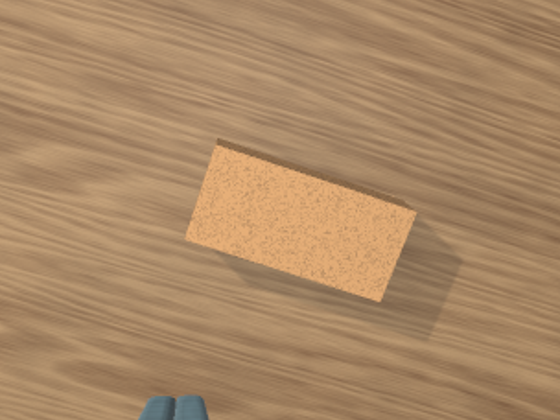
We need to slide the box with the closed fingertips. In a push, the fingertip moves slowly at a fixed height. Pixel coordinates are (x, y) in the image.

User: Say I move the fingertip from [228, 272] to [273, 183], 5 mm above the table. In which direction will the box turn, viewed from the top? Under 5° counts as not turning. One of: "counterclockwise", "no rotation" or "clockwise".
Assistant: clockwise
